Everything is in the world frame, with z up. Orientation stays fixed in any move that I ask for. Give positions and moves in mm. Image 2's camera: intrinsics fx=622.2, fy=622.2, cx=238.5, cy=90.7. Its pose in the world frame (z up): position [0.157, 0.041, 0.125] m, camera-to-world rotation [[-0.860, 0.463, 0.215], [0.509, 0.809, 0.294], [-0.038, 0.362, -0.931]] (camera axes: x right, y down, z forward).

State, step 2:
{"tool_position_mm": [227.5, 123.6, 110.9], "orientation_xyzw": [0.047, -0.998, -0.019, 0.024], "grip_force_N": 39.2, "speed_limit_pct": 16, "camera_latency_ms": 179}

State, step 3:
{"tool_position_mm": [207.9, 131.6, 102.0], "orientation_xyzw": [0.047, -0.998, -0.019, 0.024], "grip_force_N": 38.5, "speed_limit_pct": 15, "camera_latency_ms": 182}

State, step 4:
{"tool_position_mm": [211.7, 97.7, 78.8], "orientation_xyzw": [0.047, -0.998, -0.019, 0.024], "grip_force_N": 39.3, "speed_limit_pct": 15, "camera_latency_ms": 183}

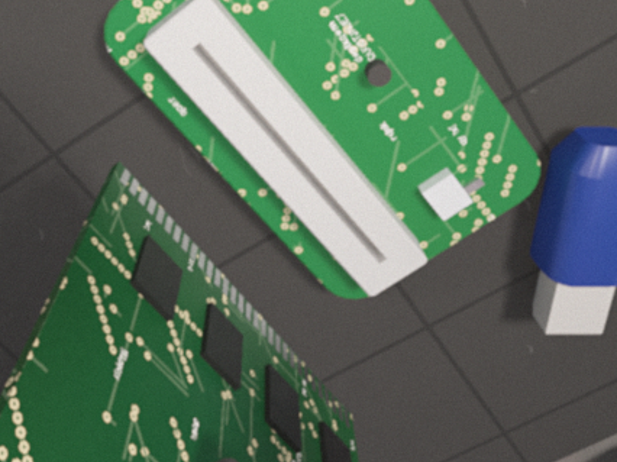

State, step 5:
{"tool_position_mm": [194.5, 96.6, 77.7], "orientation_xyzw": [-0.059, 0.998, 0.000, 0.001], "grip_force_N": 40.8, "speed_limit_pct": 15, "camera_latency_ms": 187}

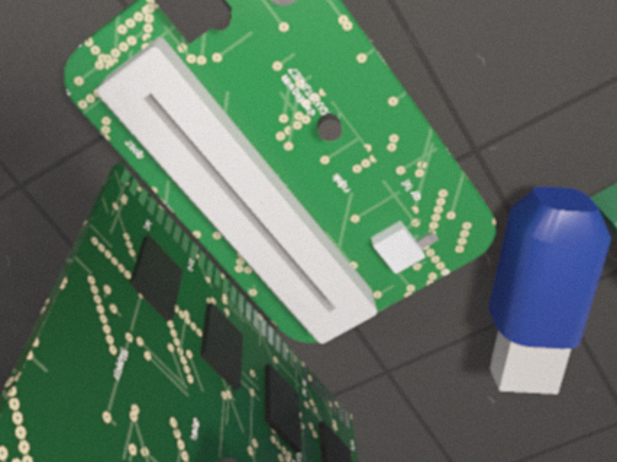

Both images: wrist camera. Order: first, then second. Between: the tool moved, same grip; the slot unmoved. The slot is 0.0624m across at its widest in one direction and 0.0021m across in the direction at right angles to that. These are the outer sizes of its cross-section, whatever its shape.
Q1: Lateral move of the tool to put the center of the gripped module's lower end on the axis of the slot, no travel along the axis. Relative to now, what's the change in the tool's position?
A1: [0.0, 0.0, 0.0]
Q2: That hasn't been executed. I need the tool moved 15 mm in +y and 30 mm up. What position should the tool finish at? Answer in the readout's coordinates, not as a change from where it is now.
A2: [194.5, 111.6, 107.7]
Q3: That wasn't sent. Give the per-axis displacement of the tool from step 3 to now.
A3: [-13.4, -35.0, -24.3]
